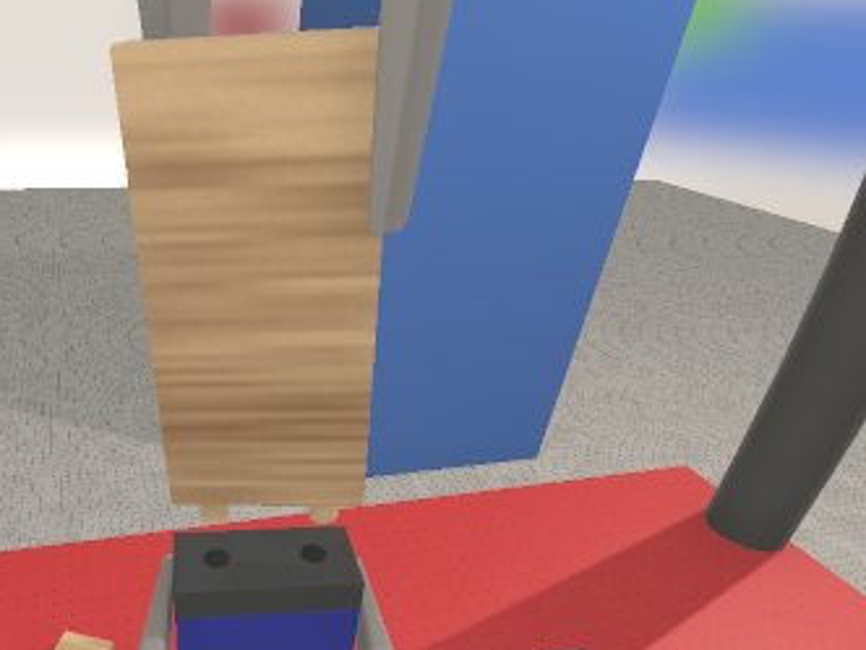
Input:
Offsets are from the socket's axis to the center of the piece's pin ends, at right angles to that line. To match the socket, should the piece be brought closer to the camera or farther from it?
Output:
Farther
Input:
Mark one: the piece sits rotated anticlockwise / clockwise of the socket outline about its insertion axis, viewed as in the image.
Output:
clockwise
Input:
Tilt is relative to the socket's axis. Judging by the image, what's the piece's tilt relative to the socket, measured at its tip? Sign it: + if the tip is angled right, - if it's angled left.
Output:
4°
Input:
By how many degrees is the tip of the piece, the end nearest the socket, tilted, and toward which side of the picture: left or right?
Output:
4° to the right
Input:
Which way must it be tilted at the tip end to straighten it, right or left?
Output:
left
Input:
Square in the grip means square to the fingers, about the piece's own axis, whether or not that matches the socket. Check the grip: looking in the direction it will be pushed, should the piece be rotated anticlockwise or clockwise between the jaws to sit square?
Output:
It should be rotated clockwise between the jaws.
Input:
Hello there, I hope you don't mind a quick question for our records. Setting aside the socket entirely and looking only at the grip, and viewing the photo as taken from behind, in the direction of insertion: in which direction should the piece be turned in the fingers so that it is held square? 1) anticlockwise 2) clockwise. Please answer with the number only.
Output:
2
